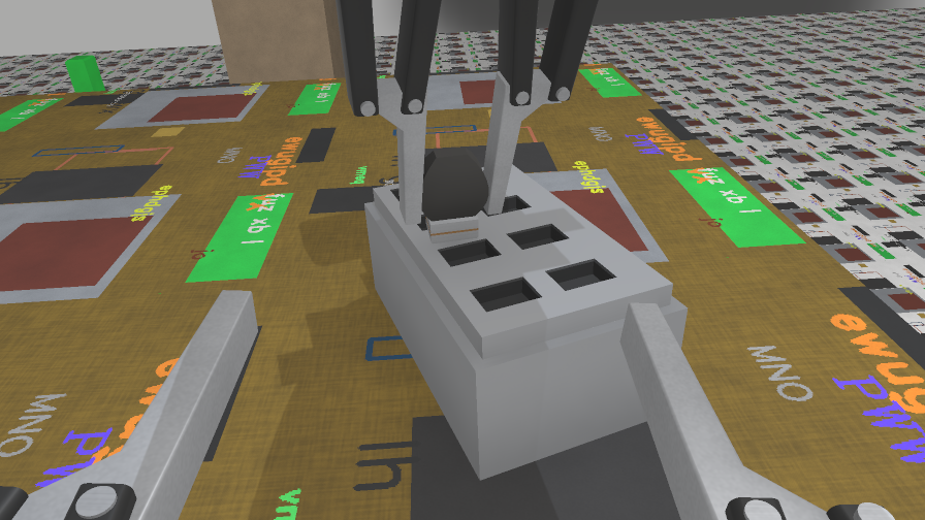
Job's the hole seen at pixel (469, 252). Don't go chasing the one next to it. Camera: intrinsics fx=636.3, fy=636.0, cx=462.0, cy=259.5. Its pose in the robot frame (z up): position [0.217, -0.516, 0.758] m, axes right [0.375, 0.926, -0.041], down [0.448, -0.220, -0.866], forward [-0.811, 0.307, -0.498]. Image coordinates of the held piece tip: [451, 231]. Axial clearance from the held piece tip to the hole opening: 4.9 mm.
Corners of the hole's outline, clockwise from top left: [439, 250], [485, 239], [499, 254], [451, 265]
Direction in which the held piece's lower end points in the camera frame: [0.00, 0.77, 0.64]
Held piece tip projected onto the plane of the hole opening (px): [452, 242]
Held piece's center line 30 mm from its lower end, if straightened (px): [447, 161]
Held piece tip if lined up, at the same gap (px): [468, 241]

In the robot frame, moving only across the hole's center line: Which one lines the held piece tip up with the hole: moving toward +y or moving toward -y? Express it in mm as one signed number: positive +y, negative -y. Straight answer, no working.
3

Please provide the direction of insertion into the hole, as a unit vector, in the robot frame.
[0.00, 0.00, -1.00]

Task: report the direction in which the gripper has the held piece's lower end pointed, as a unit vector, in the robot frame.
[-0.17, 0.03, -0.98]

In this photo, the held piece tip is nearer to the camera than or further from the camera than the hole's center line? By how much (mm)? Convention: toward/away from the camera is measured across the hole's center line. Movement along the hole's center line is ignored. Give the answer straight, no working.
Further, 9 mm

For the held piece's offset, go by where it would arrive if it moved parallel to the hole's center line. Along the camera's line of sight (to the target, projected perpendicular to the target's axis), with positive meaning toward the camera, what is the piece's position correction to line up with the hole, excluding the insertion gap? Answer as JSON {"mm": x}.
{"mm": 9}

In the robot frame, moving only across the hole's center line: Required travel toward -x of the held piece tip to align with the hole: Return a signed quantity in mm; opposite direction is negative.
-10

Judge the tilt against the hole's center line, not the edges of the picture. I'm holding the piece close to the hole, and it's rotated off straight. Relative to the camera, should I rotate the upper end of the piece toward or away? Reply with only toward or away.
away

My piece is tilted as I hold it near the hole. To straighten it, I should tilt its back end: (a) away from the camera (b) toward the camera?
a

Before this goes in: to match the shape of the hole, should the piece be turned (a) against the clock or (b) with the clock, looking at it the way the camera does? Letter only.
a

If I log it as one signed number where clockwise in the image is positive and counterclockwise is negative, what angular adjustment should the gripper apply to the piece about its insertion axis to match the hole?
-11°

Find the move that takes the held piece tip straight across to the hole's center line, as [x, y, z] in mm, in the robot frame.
[10.3, 3.0, 0.0]

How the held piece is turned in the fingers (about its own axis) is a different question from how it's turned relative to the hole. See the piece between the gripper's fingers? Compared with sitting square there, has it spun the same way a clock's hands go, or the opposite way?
It has spun the same way as a clock's hands, by 6°.

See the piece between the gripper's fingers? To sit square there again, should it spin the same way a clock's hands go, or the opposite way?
It should spin the opposite way to a clock's hands, by 6°.
